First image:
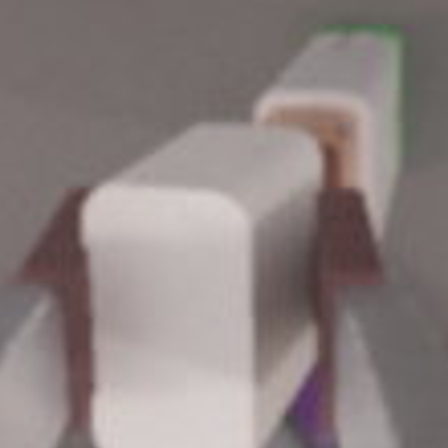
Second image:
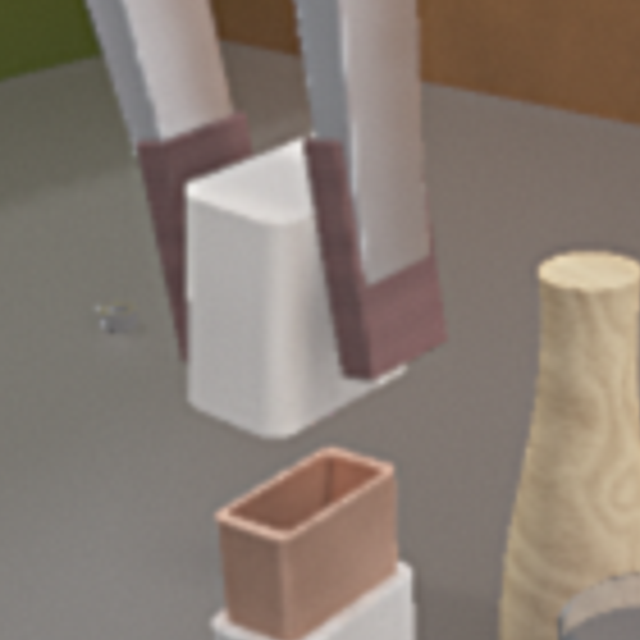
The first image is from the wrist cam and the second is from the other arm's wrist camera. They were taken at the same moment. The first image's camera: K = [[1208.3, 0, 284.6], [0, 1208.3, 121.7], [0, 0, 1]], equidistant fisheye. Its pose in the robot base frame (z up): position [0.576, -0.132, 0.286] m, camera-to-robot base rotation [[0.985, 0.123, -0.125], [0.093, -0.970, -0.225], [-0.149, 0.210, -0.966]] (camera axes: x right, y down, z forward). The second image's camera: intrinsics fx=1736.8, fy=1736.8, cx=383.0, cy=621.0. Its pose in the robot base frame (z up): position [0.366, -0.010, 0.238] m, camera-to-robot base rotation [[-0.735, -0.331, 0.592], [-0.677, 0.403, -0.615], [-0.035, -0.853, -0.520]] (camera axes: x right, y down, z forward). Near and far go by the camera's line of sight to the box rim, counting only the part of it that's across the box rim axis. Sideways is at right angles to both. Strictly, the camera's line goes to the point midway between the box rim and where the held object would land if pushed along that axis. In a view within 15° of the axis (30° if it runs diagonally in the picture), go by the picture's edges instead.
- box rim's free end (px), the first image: [297, 229]
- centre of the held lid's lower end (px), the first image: [252, 249]
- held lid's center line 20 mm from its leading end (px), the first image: [207, 296]
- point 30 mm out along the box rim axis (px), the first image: [266, 294]
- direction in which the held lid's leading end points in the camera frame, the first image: [0.26, -0.20, 0.95]
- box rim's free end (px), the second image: [307, 491]
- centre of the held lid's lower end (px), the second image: [300, 382]
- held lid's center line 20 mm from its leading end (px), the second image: [303, 265]
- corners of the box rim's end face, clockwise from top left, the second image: [211, 516], [328, 446], [399, 467], [284, 541]
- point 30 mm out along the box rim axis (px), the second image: [296, 324]
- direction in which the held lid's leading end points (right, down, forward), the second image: [-0.05, 0.82, 0.58]
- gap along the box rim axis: 22.1 mm
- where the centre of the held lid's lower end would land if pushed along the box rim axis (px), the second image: [308, 505]
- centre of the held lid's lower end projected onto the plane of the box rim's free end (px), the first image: [276, 205]
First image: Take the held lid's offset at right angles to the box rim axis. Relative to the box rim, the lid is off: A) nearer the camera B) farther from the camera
A
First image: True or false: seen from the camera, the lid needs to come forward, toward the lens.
False
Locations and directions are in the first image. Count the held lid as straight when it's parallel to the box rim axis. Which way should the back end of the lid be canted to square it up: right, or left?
It should be canted right.
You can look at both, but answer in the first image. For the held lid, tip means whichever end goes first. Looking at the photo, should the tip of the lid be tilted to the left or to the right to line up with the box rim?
To the left.
